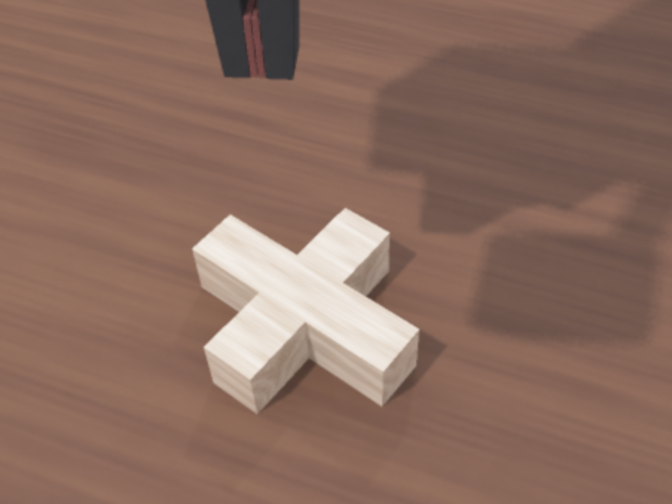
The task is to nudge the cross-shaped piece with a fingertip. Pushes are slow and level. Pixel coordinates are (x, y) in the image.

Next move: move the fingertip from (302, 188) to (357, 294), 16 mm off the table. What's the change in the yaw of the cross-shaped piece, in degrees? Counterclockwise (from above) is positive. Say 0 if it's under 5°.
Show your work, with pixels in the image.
In the image, it goes mostly down.
The center of mass is at (303, 306). Projected to the push's height, it's at (302, 297).
The push's line passes right of the center of mass.
Pushing down, right of the center of mass, turns it clockwise.
Answer: -43
